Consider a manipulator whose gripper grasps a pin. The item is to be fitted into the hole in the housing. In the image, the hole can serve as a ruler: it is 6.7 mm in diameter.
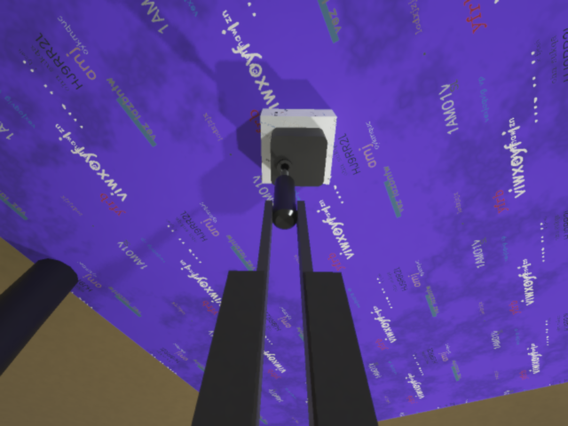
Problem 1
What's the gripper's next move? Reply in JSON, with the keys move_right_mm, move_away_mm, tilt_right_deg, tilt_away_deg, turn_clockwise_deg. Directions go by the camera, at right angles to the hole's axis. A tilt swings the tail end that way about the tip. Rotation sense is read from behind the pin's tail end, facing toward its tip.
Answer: {"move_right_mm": 0.0, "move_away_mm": 0.0, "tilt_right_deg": 0, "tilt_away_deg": 0, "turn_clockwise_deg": 0}
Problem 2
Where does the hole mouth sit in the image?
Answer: [284, 167]
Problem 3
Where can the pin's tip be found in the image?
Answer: [284, 168]
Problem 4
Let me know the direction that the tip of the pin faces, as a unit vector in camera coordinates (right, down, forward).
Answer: [0.01, -0.52, 0.86]
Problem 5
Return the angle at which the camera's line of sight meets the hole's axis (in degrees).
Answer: 22.8°
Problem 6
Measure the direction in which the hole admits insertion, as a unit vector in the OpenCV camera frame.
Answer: [0.01, -0.52, 0.85]
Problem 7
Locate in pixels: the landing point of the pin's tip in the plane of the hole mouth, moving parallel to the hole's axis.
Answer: [284, 167]
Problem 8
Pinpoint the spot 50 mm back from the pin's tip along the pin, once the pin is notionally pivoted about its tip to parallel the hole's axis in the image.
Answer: [284, 199]
